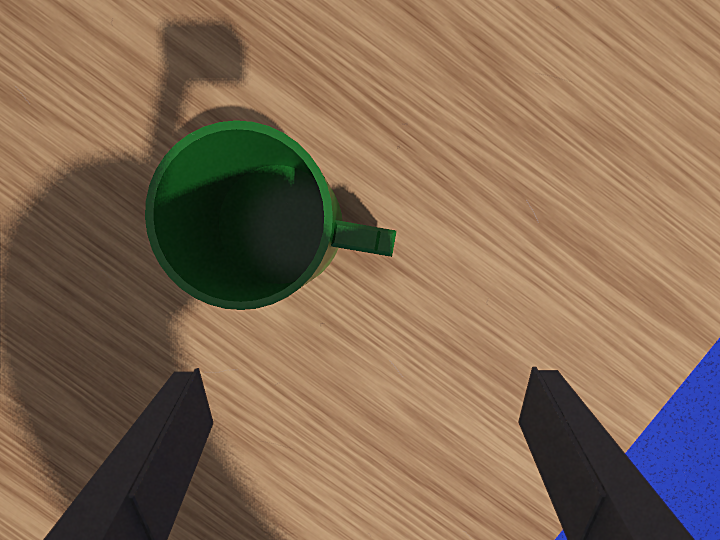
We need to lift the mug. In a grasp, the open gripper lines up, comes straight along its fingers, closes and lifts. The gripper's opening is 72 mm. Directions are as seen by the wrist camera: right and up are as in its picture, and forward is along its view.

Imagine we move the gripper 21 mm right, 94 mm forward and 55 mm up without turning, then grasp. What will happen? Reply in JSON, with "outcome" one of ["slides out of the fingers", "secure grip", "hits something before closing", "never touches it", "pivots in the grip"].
{"outcome": "hits something before closing"}

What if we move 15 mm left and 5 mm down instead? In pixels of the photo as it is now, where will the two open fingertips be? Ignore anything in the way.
[140, 417] and [457, 416]

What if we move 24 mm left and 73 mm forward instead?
[216, 340] and [393, 339]

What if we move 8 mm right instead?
[240, 396] and [558, 395]
